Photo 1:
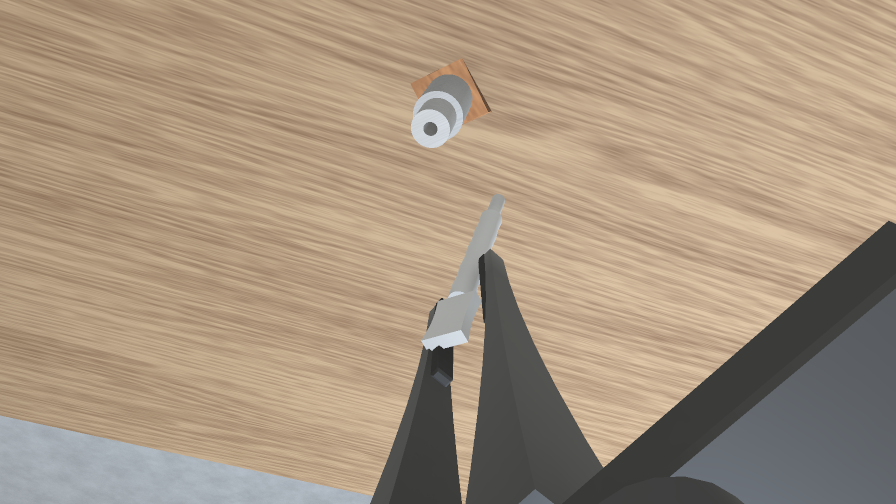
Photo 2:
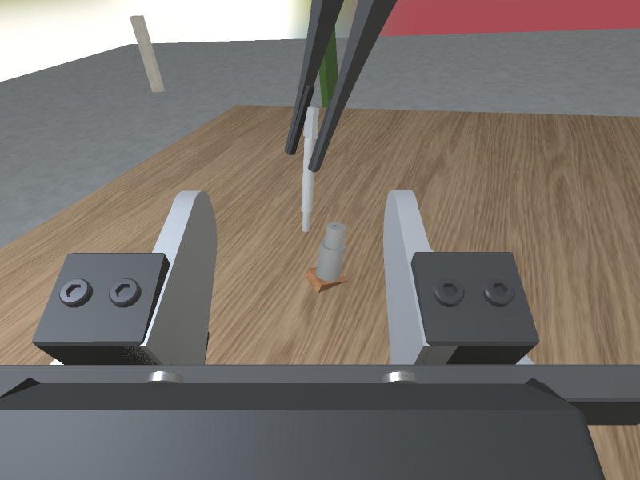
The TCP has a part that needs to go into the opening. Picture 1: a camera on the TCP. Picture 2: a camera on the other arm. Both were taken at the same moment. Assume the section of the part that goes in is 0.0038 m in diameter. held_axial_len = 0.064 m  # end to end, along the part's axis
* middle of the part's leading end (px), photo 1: x=498, y=199
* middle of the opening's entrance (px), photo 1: x=430, y=128
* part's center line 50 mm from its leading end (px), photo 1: x=459, y=302
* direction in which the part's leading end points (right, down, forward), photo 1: [0.24, -0.53, 0.82]
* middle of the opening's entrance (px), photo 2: x=336, y=226
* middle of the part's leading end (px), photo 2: x=305, y=230
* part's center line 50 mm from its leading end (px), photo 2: x=310, y=136
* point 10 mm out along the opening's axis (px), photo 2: x=339, y=210
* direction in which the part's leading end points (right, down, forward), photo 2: [-0.06, 0.92, 0.38]
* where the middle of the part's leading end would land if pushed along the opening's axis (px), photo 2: x=304, y=238
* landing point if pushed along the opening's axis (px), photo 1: x=500, y=193

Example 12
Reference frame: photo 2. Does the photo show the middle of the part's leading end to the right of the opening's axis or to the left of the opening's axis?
left

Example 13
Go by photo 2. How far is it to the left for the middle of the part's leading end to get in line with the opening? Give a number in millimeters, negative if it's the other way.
-16.7

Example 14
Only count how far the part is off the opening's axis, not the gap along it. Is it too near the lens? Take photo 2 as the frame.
Yes

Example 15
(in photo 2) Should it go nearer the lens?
No

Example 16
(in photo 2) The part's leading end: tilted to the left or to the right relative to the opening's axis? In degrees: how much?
right, 5°

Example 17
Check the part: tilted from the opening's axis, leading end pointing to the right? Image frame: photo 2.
yes

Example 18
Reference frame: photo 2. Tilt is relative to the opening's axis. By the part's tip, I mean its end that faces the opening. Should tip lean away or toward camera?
away

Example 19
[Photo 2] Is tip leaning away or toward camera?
toward

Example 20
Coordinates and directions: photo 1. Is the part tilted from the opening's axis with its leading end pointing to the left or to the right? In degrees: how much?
right, 3°

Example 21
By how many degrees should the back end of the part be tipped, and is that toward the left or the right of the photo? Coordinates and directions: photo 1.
3°, toward the right.

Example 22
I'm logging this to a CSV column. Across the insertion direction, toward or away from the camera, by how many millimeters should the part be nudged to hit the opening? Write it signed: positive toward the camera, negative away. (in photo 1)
10.4

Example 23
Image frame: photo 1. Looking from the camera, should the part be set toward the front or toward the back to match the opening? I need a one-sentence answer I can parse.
It should be set toward the front.

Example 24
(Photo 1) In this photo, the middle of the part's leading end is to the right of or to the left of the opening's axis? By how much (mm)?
right, 25.3 mm

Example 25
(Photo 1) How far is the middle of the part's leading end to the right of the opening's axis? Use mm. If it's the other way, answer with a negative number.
25.3
